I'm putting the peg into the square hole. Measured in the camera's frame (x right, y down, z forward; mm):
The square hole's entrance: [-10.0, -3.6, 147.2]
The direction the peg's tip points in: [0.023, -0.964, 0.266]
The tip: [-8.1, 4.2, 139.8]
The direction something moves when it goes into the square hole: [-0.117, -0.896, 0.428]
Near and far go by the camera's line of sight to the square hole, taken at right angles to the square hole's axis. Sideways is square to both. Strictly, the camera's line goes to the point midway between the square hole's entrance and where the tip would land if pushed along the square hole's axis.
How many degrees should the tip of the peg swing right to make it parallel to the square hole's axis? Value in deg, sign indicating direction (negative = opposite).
-8

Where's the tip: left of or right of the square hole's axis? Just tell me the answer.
Right

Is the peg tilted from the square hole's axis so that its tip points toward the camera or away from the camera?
Toward
